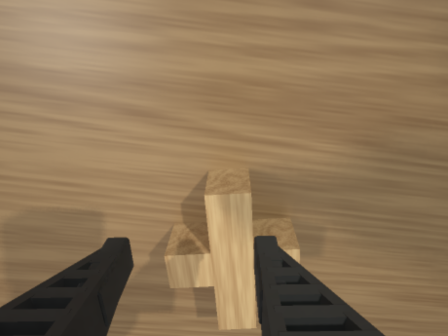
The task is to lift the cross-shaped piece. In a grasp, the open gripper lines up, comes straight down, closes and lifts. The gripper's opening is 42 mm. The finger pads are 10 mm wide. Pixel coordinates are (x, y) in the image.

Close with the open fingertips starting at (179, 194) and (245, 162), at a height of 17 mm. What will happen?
A finger catches its edge, and pushes it aside.
